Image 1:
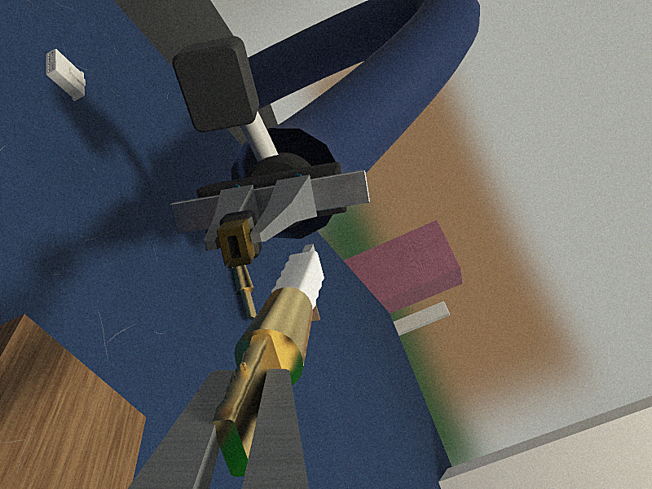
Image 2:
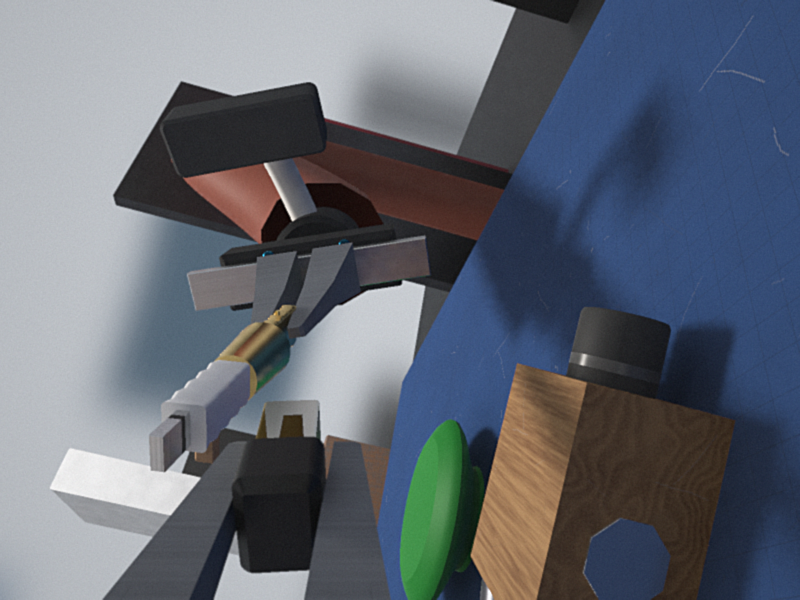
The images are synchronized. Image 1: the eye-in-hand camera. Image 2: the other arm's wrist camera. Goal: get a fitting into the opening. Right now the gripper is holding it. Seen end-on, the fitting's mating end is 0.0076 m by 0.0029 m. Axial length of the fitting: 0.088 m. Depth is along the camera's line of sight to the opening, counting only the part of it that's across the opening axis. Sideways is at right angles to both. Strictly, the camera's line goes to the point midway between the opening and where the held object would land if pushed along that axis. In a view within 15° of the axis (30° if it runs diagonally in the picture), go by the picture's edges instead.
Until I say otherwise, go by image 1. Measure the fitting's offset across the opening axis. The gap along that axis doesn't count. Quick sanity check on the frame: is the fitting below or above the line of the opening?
Below

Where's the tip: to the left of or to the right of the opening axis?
Right

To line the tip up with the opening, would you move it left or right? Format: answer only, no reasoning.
Left

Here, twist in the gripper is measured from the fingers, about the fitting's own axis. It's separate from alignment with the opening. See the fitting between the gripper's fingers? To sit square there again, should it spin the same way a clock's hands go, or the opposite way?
It should spin the same way as a clock's hands, by 12°.

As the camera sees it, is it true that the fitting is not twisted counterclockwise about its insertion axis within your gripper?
No

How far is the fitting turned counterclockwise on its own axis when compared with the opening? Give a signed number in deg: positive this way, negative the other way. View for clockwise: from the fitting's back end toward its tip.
3

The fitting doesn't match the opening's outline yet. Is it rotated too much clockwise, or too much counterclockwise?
It's rotated too much counterclockwise.

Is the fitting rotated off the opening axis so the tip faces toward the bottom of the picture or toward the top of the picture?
Up

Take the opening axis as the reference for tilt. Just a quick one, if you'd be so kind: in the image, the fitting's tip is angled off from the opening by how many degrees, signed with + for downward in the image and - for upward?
-8°

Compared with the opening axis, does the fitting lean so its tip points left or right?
Right

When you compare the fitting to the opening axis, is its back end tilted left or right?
Left

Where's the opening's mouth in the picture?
(234, 247)

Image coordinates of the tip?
(312, 254)

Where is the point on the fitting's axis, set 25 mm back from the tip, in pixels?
(298, 287)

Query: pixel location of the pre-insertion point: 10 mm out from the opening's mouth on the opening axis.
(229, 254)

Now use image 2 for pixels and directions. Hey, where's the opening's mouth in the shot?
(294, 434)

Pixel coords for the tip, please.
(156, 454)

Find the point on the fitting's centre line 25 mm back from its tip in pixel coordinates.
(211, 400)

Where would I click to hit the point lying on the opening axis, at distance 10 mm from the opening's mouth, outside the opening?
(298, 405)

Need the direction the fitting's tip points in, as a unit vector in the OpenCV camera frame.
[-0.12, 0.23, -0.97]

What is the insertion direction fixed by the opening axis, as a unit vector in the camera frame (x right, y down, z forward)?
[0.07, 0.34, -0.94]

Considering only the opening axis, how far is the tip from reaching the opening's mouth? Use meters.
0.0048 m

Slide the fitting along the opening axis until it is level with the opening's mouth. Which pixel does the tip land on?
(148, 469)

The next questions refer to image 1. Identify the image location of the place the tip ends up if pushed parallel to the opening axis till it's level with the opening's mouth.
(312, 250)
